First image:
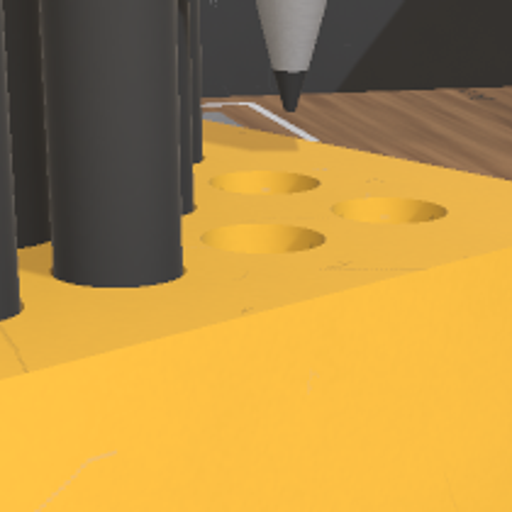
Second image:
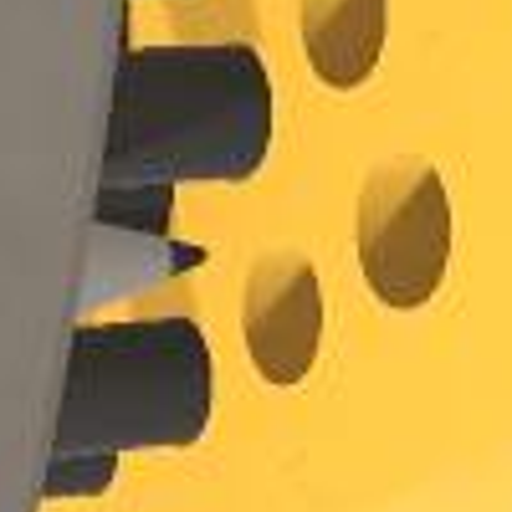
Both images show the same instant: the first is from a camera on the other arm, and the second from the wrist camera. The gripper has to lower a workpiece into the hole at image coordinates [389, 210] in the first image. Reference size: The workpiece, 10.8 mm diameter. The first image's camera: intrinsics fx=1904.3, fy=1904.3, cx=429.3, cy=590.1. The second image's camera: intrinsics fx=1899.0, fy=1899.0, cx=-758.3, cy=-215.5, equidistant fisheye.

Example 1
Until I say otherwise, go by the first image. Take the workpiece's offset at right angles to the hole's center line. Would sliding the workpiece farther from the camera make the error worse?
No
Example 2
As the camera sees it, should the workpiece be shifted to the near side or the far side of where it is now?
the far side
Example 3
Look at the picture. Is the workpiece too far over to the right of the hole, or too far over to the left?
left
